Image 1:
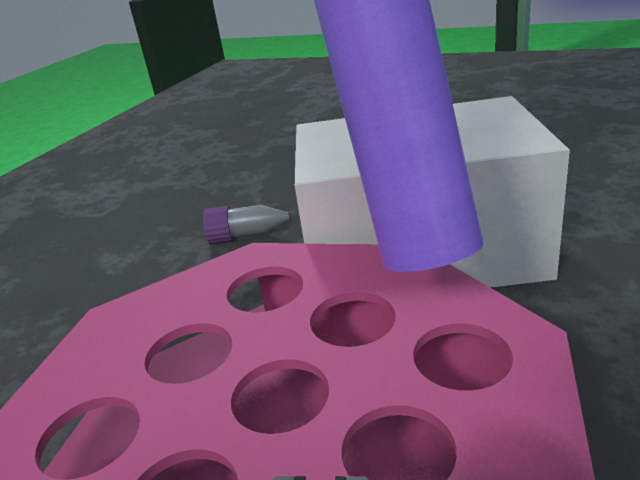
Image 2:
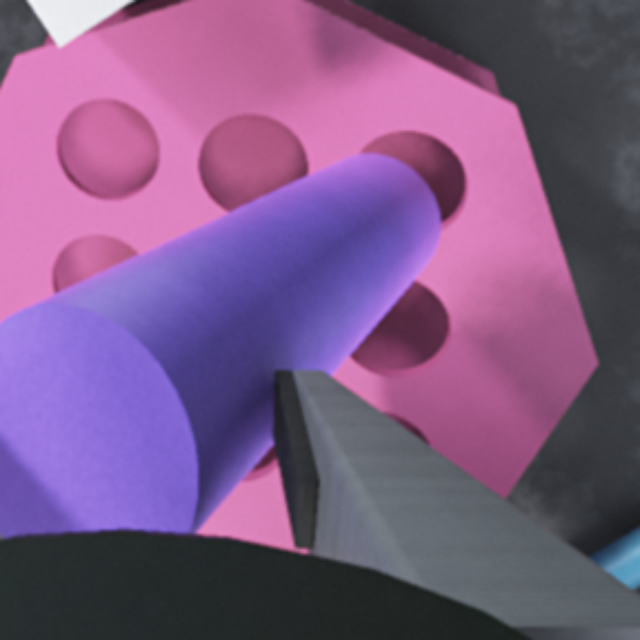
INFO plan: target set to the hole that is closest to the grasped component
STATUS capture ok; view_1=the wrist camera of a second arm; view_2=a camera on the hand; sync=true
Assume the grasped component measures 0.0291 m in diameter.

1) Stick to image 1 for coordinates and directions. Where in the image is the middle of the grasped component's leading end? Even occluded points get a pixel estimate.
(432, 253)

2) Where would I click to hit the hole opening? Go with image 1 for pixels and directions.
(462, 354)

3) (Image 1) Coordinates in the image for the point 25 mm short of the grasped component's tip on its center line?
(412, 169)

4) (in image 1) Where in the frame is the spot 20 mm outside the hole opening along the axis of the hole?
(461, 302)

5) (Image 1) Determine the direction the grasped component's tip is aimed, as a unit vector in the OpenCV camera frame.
[0.27, 0.94, 0.21]

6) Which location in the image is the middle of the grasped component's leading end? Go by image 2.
(373, 218)

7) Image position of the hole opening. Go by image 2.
(407, 185)

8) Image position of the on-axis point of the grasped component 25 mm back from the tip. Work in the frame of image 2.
(342, 241)

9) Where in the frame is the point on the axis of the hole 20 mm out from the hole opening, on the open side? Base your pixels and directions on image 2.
(414, 216)

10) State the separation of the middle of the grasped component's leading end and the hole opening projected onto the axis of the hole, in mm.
32.2

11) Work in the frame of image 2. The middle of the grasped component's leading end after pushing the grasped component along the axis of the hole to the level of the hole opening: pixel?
(367, 169)

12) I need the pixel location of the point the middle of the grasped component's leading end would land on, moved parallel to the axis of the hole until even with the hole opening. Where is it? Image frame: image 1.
(435, 338)

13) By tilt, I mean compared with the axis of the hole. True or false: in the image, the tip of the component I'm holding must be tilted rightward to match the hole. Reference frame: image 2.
False

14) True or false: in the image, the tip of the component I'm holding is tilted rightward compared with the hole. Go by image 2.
True

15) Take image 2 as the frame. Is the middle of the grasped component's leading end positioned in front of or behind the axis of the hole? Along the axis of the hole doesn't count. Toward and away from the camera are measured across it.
in front

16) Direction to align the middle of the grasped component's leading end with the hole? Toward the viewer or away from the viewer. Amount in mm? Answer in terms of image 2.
5.6 mm away

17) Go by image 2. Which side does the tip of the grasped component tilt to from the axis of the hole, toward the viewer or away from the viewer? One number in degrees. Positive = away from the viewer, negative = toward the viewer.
+14

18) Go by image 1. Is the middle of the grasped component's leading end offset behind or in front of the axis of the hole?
behind

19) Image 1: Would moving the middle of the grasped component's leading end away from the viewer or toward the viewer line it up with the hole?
toward
